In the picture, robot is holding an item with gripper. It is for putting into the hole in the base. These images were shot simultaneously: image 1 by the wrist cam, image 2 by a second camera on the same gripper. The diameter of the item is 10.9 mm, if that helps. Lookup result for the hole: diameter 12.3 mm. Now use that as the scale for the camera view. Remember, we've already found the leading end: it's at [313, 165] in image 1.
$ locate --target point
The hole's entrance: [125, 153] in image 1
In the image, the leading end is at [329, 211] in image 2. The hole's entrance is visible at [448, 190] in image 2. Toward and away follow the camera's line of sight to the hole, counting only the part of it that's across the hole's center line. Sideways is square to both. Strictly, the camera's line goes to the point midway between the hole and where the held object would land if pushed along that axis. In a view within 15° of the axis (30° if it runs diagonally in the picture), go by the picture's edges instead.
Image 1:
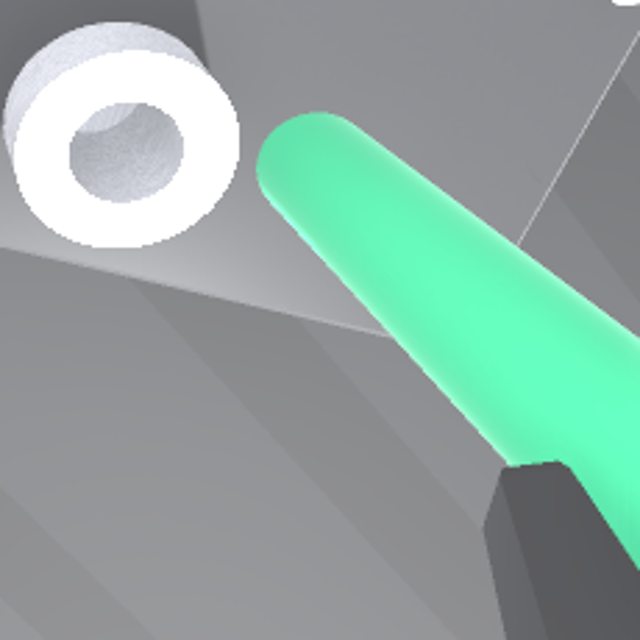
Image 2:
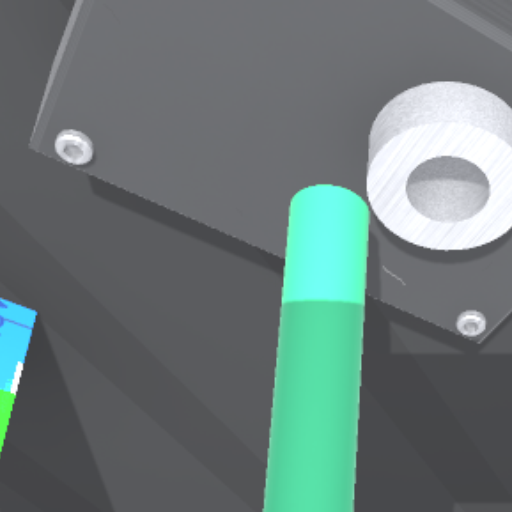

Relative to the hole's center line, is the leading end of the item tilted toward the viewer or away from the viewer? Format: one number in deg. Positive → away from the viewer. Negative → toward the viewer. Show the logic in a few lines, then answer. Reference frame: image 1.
If it were straight, the item would be seen about 35° from end-on
It's seen about 28° from end-on
Its back end leans 35 - 28 = 7° toward the viewer, so its leading end points away from the viewer
Answer: 7

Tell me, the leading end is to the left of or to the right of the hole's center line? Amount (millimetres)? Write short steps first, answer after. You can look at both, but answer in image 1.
Leading end at [313, 165], hole at [125, 153]
Gap along the axis ≈ 7.4 mm
Pushed straight in, it lands at [286, 132]
Its miss has a component of 145.5 px to the right
Scale that way ≈ 9.8 px/mm
Offset = 145.5 / 9.8 = 14.8 mm
Answer: Right, 14.8 mm

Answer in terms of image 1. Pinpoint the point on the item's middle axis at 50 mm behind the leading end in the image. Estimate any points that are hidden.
[636, 459]

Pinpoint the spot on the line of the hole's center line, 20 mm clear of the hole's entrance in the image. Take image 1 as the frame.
[177, 254]

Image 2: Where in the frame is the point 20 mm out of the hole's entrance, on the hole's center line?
[447, 293]

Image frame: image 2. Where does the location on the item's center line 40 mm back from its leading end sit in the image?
[311, 470]

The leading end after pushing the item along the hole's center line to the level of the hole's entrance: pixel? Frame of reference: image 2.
[333, 174]

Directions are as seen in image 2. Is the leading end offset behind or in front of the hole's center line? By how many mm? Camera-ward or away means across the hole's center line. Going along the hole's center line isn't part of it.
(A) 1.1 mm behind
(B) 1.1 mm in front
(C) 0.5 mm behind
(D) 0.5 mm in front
B

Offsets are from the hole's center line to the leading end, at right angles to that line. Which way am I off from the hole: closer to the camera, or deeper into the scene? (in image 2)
Closer to the camera.
